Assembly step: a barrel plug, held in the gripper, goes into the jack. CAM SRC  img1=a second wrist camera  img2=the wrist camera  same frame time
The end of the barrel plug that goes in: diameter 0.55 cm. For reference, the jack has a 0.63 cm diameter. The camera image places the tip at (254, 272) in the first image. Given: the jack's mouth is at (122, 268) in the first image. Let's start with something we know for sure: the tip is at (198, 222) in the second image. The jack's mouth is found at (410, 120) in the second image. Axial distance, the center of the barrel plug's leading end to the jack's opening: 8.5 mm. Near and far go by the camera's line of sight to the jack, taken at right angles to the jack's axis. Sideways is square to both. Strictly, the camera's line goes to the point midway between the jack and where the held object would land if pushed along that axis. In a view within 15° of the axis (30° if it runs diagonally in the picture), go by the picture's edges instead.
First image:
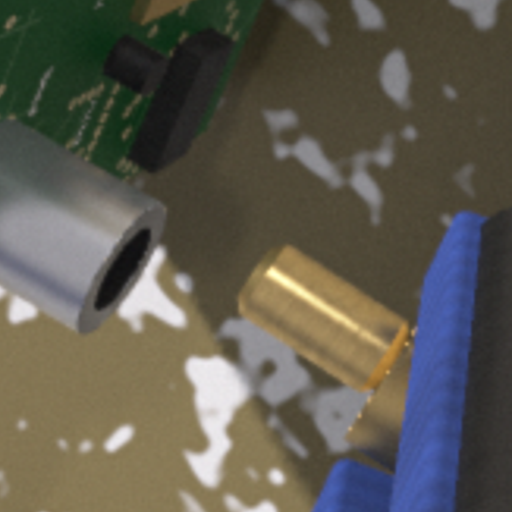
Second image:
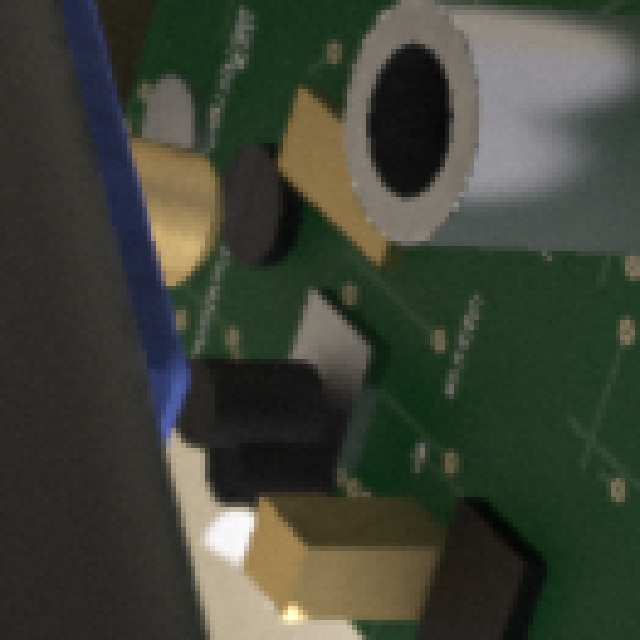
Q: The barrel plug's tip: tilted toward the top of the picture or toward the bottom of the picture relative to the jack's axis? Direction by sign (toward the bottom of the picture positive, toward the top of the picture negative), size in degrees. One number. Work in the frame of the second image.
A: 10

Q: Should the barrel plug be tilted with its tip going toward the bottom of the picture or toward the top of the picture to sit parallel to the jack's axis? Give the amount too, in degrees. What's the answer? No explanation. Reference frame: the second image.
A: up, 10°
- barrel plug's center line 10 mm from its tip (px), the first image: (380, 355)
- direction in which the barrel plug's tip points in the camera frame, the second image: [0.92, 0.23, 0.30]

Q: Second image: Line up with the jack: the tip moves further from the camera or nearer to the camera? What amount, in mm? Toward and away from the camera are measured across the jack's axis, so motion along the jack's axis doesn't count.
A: nearer, 1.7 mm

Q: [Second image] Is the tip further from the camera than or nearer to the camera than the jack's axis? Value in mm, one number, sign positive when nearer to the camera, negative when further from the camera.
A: -1.7
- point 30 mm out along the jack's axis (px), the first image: (506, 491)
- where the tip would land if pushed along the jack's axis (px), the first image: (146, 210)
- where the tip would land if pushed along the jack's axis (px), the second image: (381, 231)
